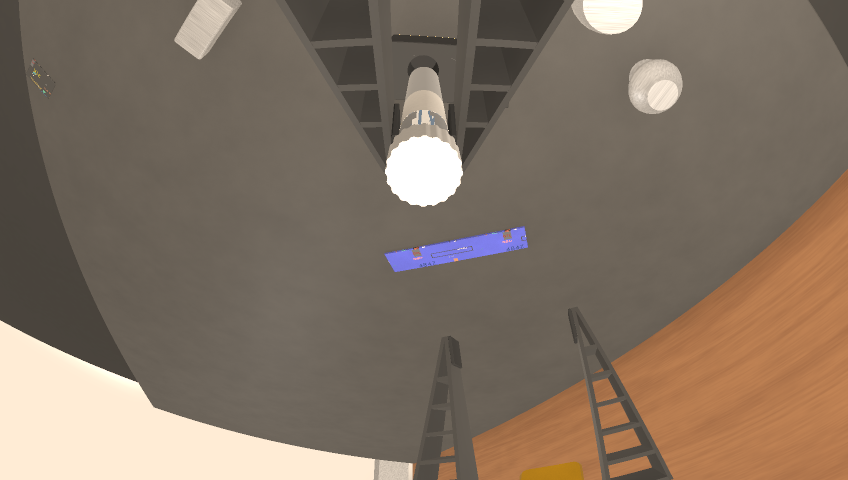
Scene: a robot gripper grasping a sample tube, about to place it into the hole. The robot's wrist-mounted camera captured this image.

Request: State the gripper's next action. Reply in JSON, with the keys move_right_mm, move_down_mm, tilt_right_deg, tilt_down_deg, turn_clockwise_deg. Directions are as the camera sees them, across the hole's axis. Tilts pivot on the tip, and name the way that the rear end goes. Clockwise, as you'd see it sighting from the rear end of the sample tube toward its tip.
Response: {"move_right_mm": -0.4, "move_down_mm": 1.2, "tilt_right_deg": 0, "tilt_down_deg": 0, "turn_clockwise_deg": 0}
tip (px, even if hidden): (423, 80)
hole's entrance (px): (423, 70)
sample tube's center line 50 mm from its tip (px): (423, 105)
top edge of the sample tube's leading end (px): (423, 67)
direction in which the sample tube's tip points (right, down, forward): [-0.02, -0.53, 0.85]
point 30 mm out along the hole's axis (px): (423, 79)

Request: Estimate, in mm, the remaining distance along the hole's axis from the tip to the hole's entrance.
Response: Can't tell exactly when looking along the axis: probably 22 to 48 mm. A look from the side would help.
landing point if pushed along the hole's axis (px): (423, 68)
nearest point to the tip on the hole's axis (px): (423, 83)
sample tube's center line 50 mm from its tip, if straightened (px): (423, 105)
